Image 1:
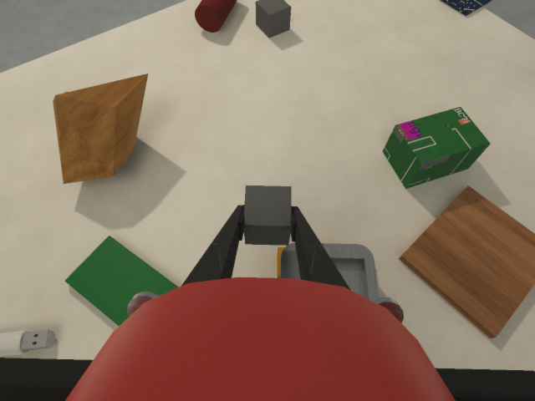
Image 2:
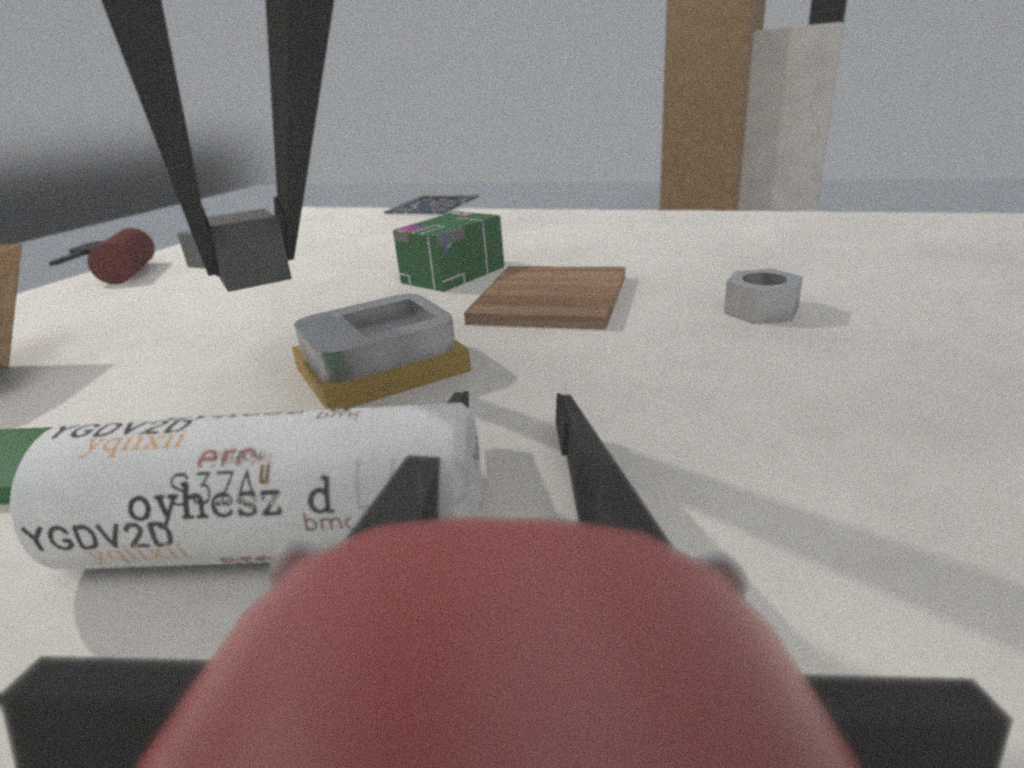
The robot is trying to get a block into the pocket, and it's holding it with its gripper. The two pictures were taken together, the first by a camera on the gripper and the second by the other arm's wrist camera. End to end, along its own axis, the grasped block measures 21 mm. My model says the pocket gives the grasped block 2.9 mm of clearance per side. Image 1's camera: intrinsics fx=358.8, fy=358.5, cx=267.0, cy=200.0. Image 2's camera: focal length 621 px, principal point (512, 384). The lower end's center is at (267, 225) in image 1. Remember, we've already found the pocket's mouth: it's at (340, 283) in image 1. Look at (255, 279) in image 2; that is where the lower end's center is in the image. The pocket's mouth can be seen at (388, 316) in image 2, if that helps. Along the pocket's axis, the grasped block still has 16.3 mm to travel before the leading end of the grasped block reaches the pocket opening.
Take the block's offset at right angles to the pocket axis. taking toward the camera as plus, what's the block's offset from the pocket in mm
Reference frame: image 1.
-11.5 mm

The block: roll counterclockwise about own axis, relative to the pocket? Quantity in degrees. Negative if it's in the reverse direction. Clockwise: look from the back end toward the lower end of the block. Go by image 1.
0

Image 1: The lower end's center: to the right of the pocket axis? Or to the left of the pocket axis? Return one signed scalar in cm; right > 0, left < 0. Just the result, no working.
-4.24

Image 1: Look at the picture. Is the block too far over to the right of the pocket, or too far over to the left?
left

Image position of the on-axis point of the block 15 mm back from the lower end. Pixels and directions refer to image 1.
(267, 211)

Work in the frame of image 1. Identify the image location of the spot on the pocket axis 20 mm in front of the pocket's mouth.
(349, 270)

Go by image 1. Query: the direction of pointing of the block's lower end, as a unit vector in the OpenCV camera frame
[-0.01, 0.48, 0.88]

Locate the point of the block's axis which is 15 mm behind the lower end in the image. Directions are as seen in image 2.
(243, 235)

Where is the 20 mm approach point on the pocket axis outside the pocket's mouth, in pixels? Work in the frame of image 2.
(379, 260)

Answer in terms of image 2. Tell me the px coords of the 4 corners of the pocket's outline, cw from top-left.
(341, 315), (409, 298), (438, 317), (364, 336)

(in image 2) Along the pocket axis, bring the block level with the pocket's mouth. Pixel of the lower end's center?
(266, 323)

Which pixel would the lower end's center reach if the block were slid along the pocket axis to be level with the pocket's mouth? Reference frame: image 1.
(267, 238)

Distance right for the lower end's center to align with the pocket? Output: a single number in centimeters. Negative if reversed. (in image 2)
4.13

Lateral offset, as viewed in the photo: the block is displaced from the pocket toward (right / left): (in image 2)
Left
